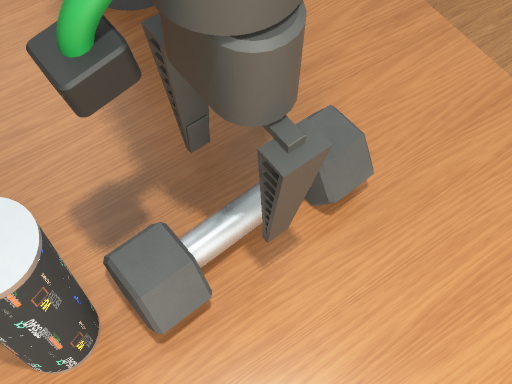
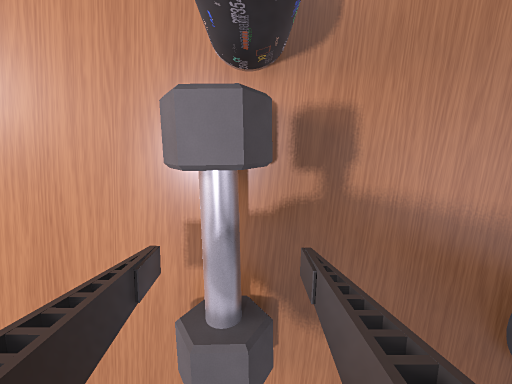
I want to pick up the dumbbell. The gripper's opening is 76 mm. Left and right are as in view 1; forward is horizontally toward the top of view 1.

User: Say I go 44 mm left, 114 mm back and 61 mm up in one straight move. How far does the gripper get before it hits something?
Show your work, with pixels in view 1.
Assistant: Path of the gripper's tip: (235, 187) to (132, 335)
Height above the table: 54 mm to 114 mm
Nothing is in the way.
Answer: All the way
